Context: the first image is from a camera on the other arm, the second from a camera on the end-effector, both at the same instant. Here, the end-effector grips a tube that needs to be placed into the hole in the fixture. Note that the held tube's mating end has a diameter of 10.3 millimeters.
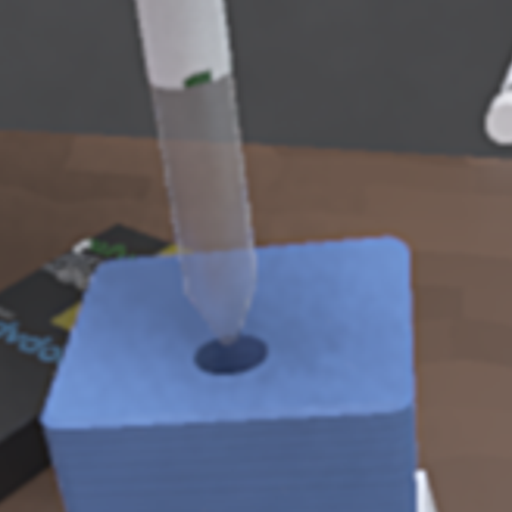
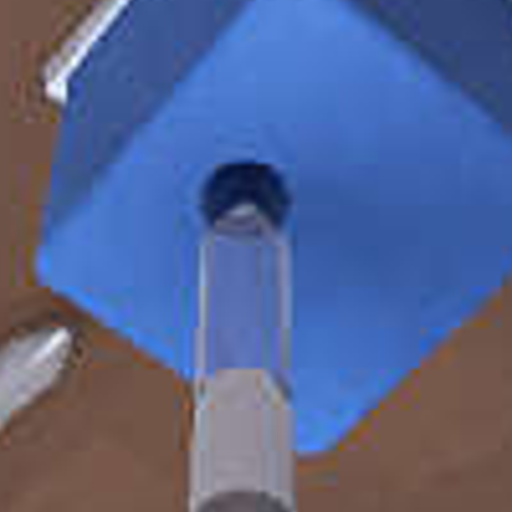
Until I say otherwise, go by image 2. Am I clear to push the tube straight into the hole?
Yes. It's lined up and straight, so guide it straight in.
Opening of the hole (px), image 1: (231, 354)
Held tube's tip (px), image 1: (228, 339)
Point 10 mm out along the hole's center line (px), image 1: (222, 296)
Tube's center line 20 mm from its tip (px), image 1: (210, 216)
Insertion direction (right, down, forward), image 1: [0.18, 0.78, 0.60]
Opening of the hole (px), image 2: (245, 201)
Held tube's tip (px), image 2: (245, 212)
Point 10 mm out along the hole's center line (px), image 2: (245, 243)
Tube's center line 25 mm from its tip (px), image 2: (244, 326)
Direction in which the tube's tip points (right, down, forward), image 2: [0.00, -0.68, 0.74]
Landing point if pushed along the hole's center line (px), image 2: (245, 201)
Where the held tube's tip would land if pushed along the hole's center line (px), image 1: (231, 354)
